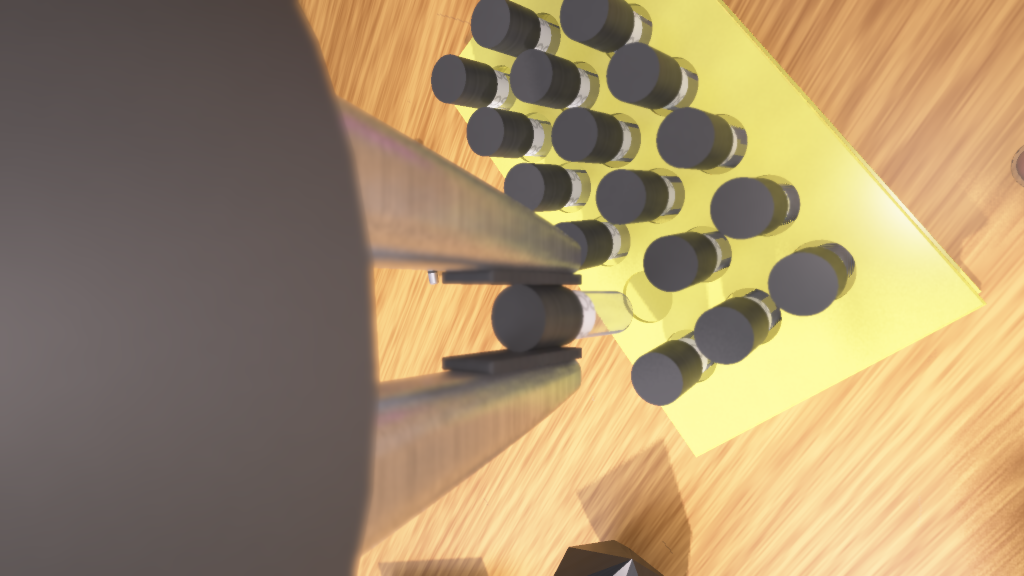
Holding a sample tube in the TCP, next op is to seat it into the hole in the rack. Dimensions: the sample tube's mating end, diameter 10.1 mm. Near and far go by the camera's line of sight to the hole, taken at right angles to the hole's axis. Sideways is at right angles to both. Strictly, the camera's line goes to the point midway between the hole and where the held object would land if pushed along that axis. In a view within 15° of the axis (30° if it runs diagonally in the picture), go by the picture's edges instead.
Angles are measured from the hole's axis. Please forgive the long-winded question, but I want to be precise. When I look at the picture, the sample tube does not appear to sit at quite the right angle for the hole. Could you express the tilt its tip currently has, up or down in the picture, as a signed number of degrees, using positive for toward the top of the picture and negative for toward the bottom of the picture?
-8°
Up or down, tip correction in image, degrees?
Up 8°
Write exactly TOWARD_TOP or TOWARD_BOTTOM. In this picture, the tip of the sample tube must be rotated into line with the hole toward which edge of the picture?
TOWARD_TOP
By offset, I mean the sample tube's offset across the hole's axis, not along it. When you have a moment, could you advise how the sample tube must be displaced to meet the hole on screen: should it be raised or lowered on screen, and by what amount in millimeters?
Raised, 0.7 mm
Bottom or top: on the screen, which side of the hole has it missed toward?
bottom
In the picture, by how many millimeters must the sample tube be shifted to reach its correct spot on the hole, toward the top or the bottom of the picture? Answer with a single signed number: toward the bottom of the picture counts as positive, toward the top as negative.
-0.7 mm
